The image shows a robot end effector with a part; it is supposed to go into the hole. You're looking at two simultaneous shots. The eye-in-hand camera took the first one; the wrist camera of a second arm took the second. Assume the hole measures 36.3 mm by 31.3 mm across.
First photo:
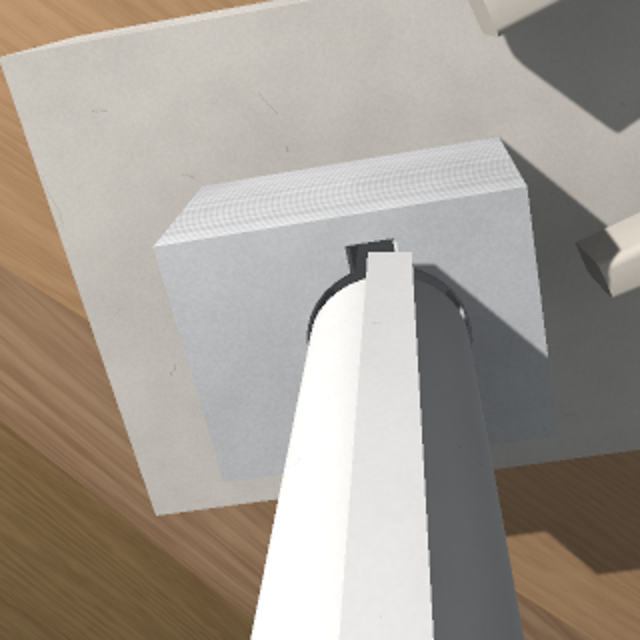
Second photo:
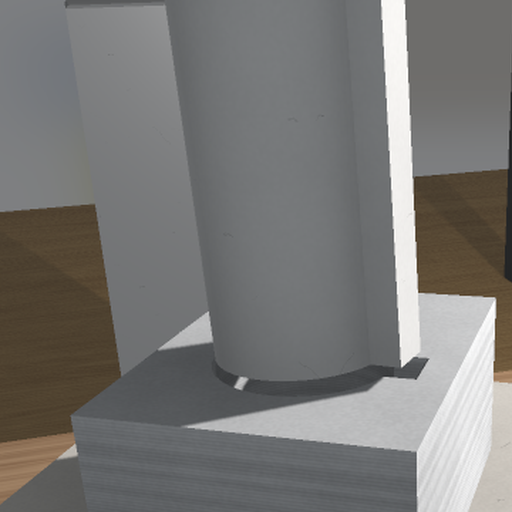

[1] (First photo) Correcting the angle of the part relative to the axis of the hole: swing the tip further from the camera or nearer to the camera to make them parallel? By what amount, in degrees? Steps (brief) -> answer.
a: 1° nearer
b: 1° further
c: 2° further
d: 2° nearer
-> Tip at [389, 346]
50 mm back along its center line: [388, 583]
If it were straight, that would be at [387, 570]
The difference has a component of 13.3 px further from the camera
At about 6.23 px/mm, that's 13.3 / 6.23 = 2.1 mm
Its back end leans asin(2.1 / 50) = 2° that way, so its tip points nearer to the camera
Final answer: c
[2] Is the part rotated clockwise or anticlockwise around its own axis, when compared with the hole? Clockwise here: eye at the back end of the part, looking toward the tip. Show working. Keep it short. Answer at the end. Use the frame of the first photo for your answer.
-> Across its tip, its midline runs from [311, 345] to [468, 346]
Matched to the hole, that would run from [312, 357] to [467, 334]
So it's rolled about 10° clockwise
Final answer: Clockwise
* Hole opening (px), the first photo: [389, 340]
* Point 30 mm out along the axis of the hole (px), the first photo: [388, 445]
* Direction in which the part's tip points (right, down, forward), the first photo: [0.01, -0.33, 0.94]
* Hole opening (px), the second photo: [305, 358]
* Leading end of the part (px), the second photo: [304, 347]
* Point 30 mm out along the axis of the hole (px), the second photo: [294, 186]
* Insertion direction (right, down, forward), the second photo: [0.03, 0.90, 0.43]
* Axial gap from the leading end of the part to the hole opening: 2.1 mm
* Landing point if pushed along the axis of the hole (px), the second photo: [304, 358]
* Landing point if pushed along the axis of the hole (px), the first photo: [389, 340]
